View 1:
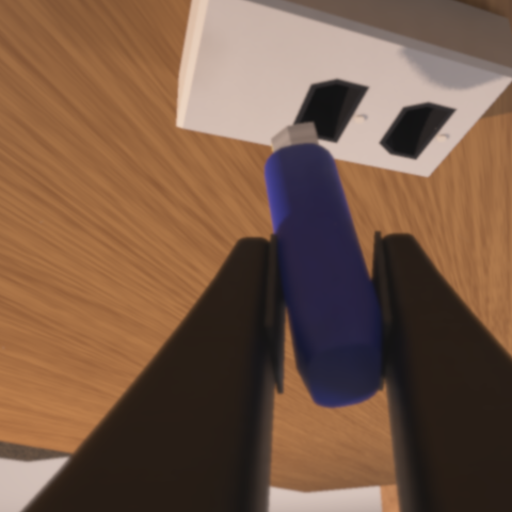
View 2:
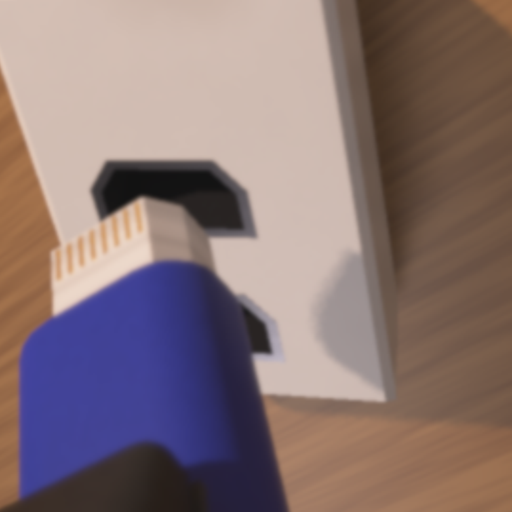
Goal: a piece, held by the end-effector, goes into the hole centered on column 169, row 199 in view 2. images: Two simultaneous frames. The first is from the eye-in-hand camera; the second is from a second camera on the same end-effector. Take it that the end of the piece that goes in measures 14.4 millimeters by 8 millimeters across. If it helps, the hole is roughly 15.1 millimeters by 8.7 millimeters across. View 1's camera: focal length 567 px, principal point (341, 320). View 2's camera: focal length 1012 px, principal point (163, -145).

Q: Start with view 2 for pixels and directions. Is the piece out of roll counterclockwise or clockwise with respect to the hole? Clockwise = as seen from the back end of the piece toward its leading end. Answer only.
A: counterclockwise
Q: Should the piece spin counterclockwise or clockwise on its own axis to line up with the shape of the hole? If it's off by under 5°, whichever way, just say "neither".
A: clockwise
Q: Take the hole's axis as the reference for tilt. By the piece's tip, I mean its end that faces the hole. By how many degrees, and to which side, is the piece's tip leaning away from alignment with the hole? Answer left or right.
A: 18 degrees, left
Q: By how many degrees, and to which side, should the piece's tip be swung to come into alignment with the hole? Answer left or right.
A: 18 degrees, right
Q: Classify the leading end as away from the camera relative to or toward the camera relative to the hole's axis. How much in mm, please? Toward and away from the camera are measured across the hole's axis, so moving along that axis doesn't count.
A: toward, 6.5 mm
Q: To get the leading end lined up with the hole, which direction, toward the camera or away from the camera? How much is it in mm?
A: away, 6.5 mm
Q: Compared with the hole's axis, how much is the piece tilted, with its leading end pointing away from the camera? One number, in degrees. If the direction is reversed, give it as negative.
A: +8
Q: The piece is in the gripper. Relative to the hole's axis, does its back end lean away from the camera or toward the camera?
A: toward
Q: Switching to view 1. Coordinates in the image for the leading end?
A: (294, 158)
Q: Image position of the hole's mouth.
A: (327, 111)
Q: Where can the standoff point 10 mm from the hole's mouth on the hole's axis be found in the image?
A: (330, 151)
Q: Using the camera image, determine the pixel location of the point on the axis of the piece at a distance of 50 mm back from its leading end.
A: (343, 370)
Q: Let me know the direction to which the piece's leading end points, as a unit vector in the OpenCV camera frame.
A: [-0.18, -0.75, 0.63]
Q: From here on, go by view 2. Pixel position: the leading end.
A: (121, 248)
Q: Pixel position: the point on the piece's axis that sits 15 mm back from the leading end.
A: (137, 392)
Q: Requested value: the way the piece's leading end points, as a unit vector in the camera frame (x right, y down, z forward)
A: [-0.13, -0.41, 0.90]
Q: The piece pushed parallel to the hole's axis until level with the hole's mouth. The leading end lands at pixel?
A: (151, 147)
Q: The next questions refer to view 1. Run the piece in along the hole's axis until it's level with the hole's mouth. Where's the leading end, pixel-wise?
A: (292, 104)
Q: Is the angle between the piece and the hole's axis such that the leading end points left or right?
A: left
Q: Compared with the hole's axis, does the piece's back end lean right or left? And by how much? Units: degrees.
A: right, 7°
